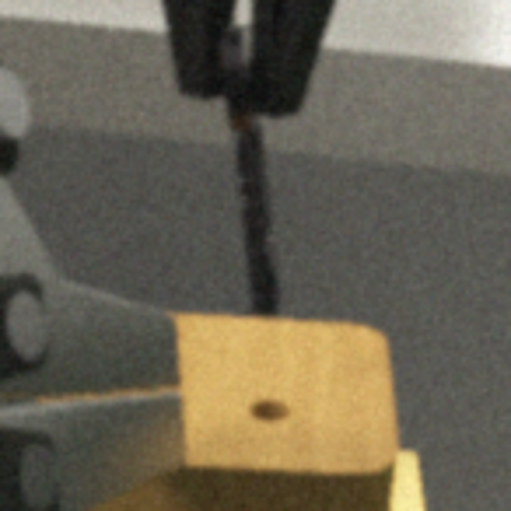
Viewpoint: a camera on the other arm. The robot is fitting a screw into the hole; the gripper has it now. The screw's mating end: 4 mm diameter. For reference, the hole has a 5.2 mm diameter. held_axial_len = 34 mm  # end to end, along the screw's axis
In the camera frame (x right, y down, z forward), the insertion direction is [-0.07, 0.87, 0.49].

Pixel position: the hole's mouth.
(270, 409)
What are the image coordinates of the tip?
(266, 312)
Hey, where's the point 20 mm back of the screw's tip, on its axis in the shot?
(249, 154)
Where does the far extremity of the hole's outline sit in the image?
(270, 399)
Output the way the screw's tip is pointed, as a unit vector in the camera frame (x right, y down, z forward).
[0.06, 0.87, 0.49]
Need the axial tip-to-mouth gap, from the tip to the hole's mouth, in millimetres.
11.6
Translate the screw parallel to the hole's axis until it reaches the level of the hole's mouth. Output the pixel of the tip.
(264, 391)
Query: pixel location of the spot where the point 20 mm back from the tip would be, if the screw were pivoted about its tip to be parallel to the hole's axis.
(271, 154)
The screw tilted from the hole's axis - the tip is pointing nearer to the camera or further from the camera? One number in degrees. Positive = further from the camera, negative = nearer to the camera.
-1
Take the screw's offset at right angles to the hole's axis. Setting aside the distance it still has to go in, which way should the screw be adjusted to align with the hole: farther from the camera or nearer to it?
Nearer
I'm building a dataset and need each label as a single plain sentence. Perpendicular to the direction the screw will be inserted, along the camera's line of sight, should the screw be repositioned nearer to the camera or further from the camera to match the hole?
It should be repositioned nearer to the camera.
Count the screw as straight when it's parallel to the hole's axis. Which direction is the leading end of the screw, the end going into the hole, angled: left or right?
right
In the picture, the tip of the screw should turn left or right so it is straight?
left
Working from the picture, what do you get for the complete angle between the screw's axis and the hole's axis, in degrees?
7
